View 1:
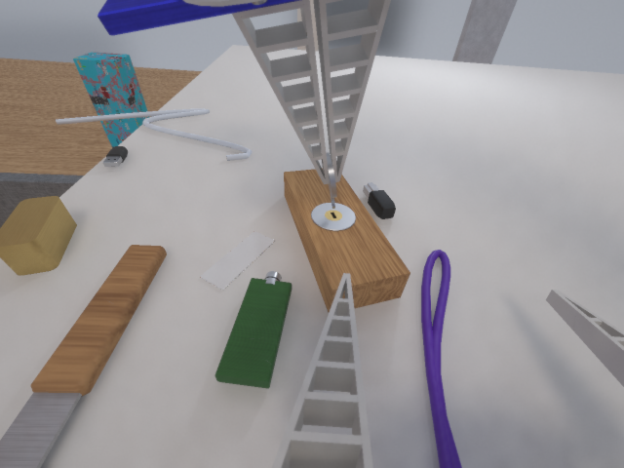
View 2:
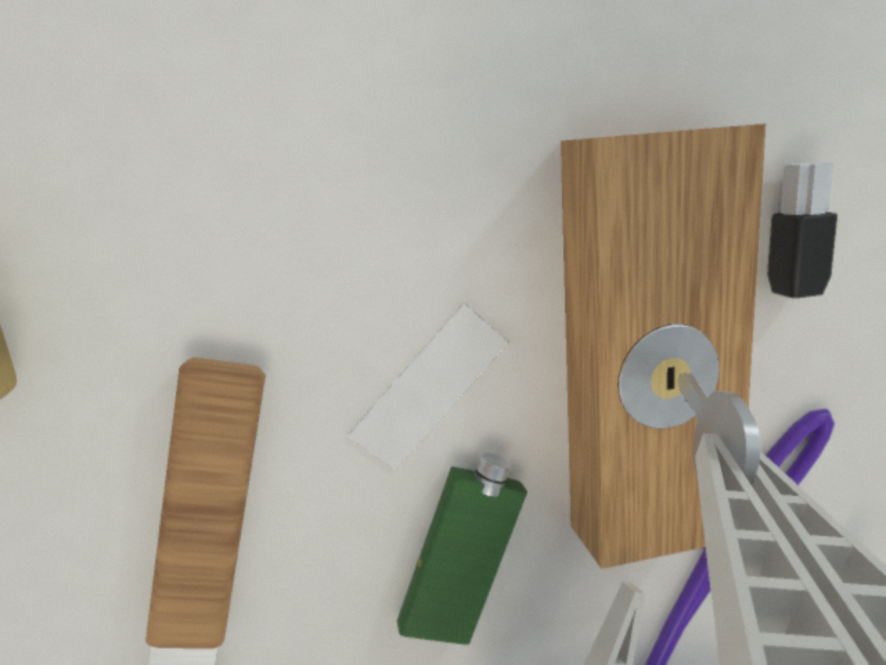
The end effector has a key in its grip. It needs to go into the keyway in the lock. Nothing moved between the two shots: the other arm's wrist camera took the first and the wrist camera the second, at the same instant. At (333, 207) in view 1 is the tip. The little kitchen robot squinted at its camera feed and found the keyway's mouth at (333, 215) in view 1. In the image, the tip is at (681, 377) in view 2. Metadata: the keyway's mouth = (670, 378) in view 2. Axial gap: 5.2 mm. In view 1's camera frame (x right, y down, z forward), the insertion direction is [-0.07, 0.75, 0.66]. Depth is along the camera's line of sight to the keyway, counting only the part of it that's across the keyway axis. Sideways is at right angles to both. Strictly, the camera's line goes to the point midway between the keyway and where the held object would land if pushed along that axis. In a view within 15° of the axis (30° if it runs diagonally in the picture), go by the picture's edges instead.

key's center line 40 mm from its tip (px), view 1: (328, 164)
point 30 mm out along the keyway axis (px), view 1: (338, 177)
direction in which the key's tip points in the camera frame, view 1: [0.10, 0.54, 0.84]
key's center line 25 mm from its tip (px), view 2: (714, 432)
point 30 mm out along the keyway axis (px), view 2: (738, 419)
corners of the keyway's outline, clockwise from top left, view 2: (666, 367), (674, 366), (674, 389), (666, 390)
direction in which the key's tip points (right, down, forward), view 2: [0.02, -0.47, 0.88]
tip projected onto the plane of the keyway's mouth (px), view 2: (671, 371)
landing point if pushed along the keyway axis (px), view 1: (332, 213)
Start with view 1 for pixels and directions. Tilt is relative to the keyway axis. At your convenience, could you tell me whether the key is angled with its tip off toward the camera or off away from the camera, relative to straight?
Away
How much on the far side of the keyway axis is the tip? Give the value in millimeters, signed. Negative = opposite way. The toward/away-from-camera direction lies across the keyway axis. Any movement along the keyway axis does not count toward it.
2.1
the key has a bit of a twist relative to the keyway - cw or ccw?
cw
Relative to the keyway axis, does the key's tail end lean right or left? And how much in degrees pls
left, 8°
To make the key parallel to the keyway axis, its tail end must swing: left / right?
right
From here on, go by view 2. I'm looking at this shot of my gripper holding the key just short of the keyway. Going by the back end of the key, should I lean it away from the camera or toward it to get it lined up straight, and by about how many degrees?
Away from the camera, 4°
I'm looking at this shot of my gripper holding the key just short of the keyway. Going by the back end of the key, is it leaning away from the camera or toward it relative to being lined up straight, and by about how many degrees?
Toward the camera, 4°
